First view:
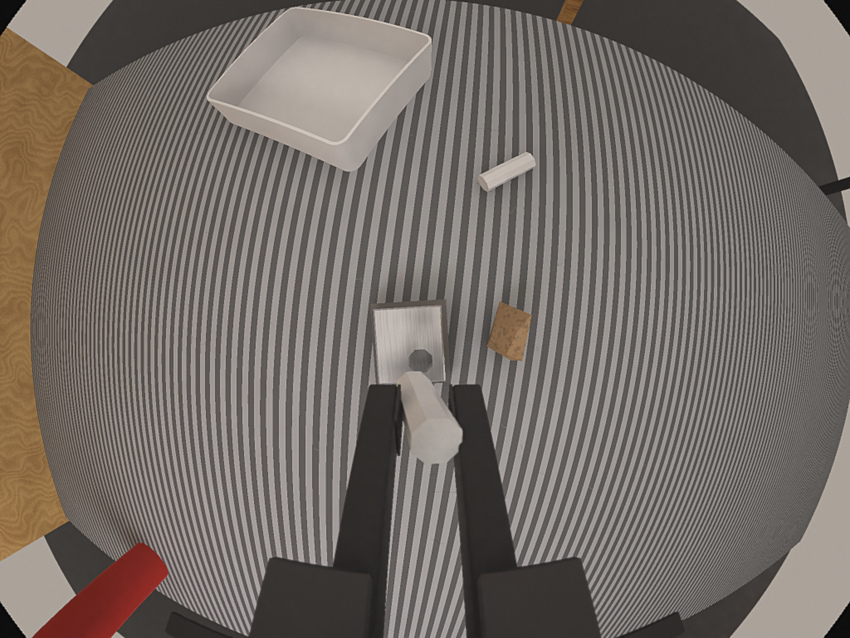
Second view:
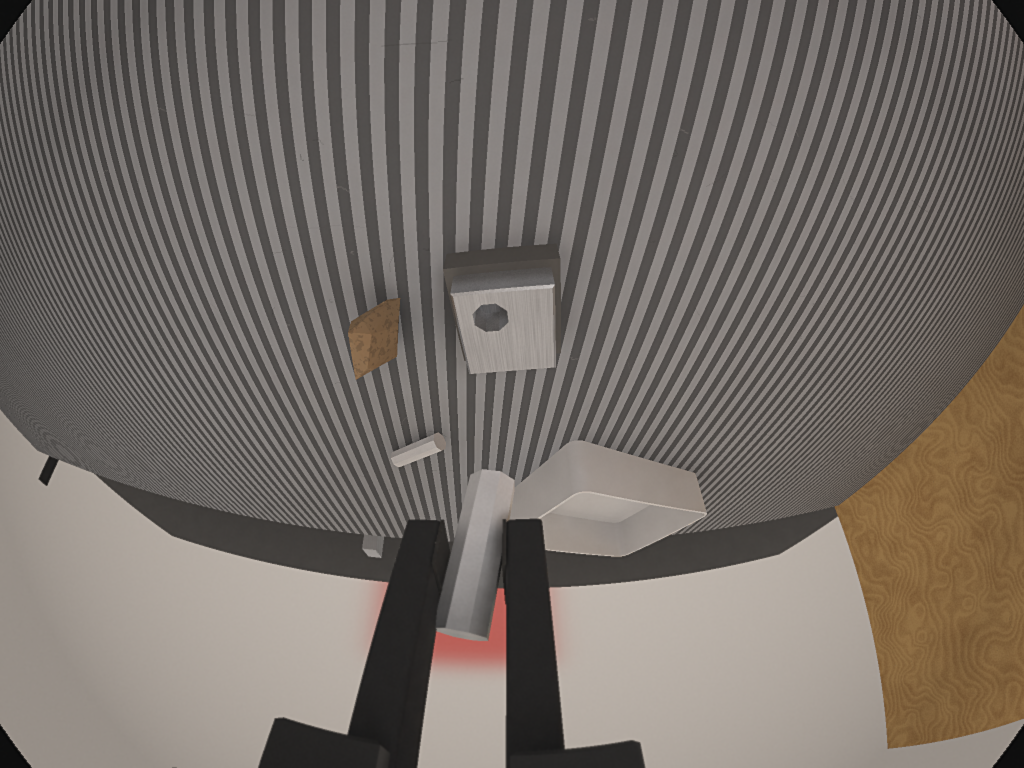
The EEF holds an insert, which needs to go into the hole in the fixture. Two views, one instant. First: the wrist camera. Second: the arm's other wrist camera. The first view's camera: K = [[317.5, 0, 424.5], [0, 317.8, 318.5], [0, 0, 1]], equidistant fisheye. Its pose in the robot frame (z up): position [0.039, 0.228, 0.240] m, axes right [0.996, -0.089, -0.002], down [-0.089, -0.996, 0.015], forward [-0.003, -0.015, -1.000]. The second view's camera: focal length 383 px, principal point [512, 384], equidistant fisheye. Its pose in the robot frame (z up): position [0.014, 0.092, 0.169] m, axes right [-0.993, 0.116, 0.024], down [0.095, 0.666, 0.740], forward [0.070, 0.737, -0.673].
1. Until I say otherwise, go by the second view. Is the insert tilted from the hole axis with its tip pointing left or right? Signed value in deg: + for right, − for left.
10
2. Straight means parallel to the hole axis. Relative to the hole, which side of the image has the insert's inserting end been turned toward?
Right
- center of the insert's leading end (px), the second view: [492, 482]
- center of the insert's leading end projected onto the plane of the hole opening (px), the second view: [494, 319]
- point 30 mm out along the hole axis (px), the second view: [489, 364]
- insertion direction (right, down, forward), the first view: [0.00, -0.01, 1.00]
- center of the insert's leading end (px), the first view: [413, 387]
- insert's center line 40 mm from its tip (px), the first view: [431, 428]
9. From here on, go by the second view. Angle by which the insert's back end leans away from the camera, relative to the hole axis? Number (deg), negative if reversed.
-4
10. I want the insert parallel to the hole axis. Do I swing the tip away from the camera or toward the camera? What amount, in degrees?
toward, 4°
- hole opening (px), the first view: [420, 361]
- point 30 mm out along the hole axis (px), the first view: [419, 368]
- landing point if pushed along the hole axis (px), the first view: [418, 359]
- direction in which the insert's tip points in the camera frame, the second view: [0.14, -0.68, 0.72]
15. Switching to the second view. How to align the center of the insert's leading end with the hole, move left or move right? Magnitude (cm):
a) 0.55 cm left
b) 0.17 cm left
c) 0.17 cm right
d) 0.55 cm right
b
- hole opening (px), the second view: [490, 318]
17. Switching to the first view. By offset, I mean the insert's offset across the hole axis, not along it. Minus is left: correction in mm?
1.6 mm
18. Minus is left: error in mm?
-1.6 mm
